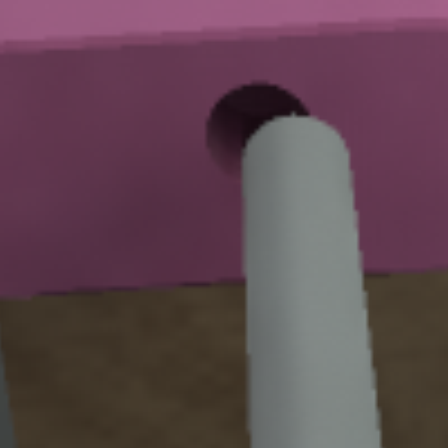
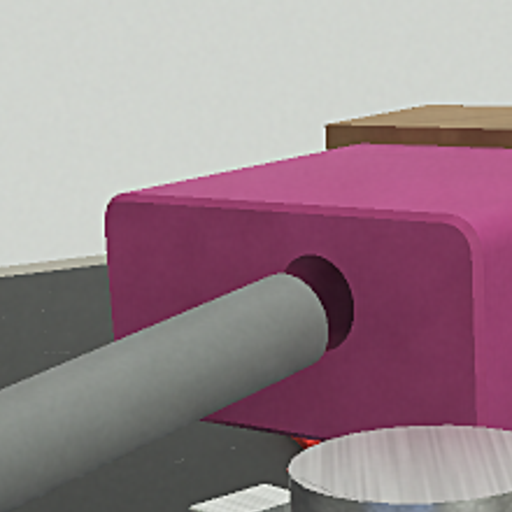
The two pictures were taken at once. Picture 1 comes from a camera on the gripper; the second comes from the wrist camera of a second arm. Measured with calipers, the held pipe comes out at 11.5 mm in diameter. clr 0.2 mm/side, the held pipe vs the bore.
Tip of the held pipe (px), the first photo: (295, 164)
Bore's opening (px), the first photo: (260, 135)
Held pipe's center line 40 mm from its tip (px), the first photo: (309, 363)
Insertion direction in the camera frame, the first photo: [-0.08, -0.55, 0.83]
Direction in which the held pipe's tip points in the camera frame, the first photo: [-0.08, -0.62, 0.78]
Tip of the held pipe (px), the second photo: (289, 321)
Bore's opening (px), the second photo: (315, 303)
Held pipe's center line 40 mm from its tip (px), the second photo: (40, 434)
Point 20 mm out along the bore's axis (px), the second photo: (204, 336)
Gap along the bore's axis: 9 mm
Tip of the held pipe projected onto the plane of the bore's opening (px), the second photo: (339, 306)
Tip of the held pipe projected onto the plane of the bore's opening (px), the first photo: (293, 133)

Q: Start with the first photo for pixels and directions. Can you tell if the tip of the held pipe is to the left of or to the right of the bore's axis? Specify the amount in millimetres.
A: Right, 4 mm

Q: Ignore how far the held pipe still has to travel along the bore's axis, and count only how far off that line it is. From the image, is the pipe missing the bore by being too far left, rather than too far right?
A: No

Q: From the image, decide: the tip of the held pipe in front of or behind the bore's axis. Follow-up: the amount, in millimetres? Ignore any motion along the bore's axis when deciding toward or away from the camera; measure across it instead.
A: 0 mm

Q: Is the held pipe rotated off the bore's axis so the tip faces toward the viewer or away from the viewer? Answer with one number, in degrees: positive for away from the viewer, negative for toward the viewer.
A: -6
